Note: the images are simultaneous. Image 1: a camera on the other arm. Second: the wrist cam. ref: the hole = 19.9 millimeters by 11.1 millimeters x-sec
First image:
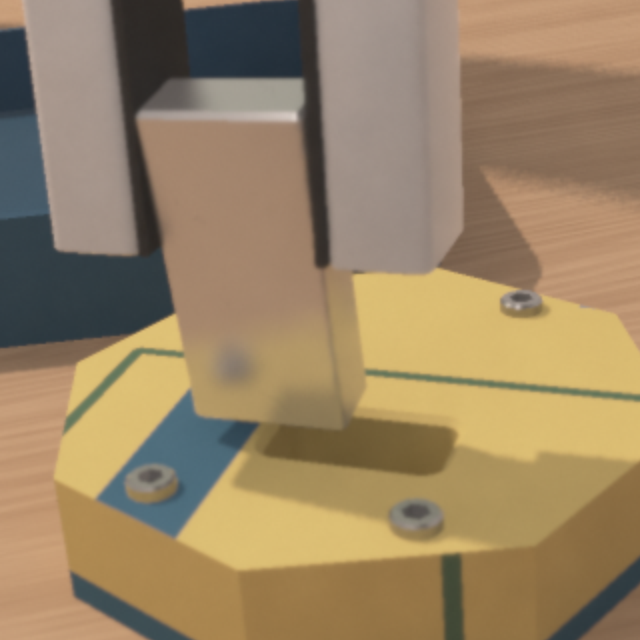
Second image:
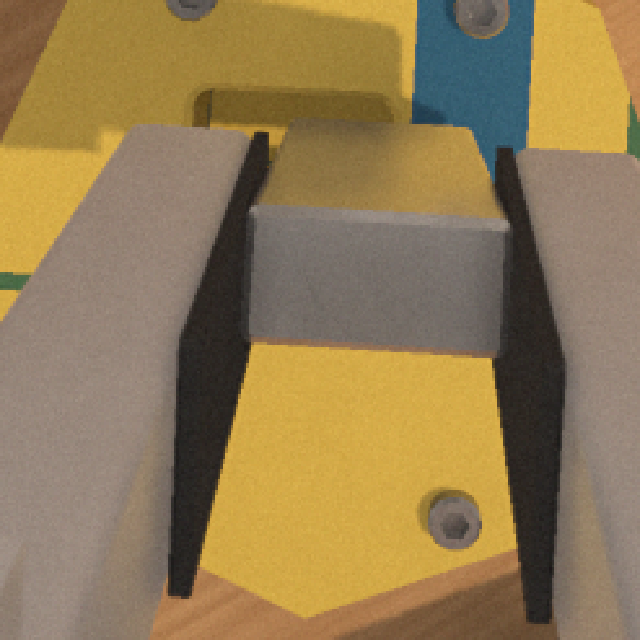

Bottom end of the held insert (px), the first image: [281, 403]
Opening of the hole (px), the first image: [360, 436]
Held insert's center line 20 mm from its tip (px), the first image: [255, 247]
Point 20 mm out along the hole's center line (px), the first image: [348, 268]
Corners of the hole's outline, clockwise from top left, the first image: [291, 403], [462, 421], [436, 473], [256, 451]
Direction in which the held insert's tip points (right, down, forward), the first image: [0.16, 0.85, 0.50]
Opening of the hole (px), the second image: [289, 151]
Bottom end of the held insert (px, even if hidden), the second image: [378, 168]
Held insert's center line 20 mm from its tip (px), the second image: [377, 218]
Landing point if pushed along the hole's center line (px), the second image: [379, 157]
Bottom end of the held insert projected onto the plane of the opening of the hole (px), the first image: [284, 427]
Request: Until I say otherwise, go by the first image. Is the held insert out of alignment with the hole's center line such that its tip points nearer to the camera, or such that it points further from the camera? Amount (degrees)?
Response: 7° further
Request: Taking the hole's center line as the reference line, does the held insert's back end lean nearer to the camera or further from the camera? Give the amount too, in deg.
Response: 7° nearer
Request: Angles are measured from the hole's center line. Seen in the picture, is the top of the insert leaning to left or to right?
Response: left
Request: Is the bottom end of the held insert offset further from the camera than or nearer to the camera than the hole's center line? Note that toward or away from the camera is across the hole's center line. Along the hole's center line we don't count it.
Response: Further
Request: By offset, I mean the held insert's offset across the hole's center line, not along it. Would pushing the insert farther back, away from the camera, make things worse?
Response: Yes
